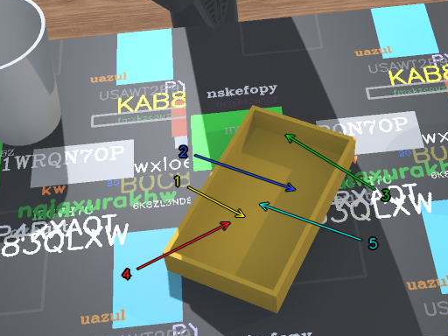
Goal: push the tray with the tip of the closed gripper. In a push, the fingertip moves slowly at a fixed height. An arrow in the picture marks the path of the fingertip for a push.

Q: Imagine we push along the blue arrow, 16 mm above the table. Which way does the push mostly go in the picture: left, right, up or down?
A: right

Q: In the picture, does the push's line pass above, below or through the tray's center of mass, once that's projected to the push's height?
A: Above it

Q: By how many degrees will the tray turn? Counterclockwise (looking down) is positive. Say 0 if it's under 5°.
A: -31
